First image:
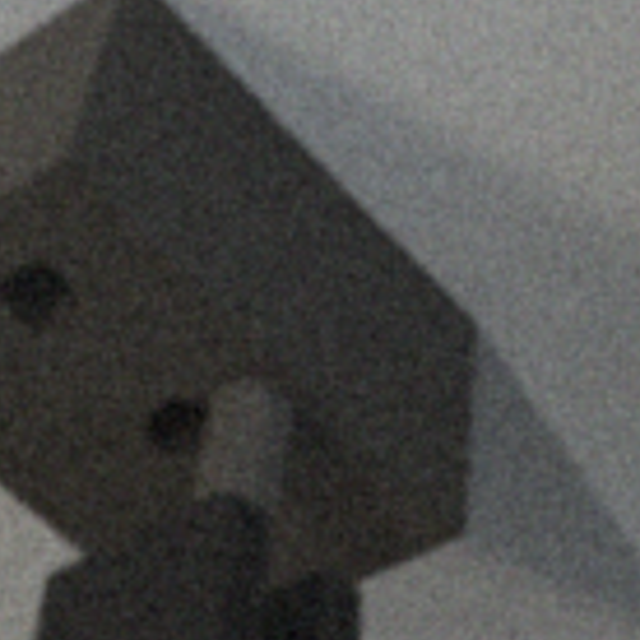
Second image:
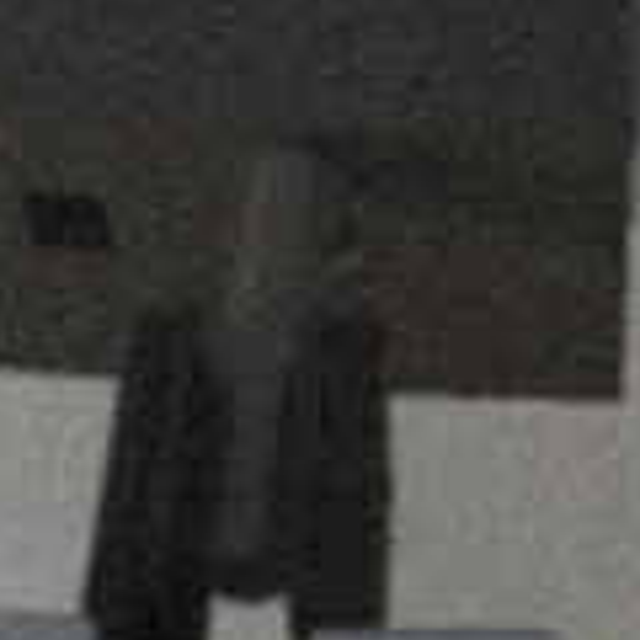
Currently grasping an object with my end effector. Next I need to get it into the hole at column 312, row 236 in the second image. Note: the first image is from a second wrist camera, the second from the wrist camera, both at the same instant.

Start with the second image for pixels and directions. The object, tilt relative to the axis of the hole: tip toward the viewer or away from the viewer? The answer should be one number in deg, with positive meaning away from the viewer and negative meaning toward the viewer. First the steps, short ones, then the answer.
Tip at (297, 176)
30 mm back along its center line: (251, 507)
If it were straight, that would be at (246, 503)
The difference has a component of 3.6 px away from the viewer
At about 8.32 px/mm, that's 3.6 / 8.32 = 0.4 mm
Its back end leans asin(0.4 / 30) = 1° that way, so its tip points toward the viewer
Answer: -1

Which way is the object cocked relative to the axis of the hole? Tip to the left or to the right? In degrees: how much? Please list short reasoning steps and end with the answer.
Tip at (297, 176)
30 mm back along its center line: (251, 507)
If it were straight, that would be at (246, 503)
The difference has a component of 4.8 px to the right
At about 15.5 px/mm, that's 4.8 / 15.5 = 0.3 mm
Its back end leans asin(0.3 / 30) = 1° that way, so its tip points to the left
Answer: 1 deg left

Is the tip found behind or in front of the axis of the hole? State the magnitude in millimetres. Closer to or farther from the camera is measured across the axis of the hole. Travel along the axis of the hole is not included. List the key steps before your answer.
The second image: tip at (297, 176), hole at (312, 236)
The first image: tip at (252, 405), hole at (189, 433)
Let g be the gap along the axis, d the offset away from the second image's camera, and s the offset to the right in the second image
s ≈ -1.8 mm
In the second image it looks -4.3 mm out along the axis: 0.75 g + 0.66 d = -4.3
In the first image it looks 4.8 mm across the axis (right is positive): -0.76 d + 0.65 s = 4.8
Solving: g = 1.2 mm, d = -7.9 mm
Answer: 7.9 mm in front

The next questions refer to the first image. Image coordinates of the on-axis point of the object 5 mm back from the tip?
(245, 446)

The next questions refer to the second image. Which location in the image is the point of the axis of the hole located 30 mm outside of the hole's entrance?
(266, 555)

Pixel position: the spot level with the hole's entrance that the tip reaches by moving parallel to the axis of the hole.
(299, 165)

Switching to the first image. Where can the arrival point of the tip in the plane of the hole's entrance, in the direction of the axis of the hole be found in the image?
(254, 395)
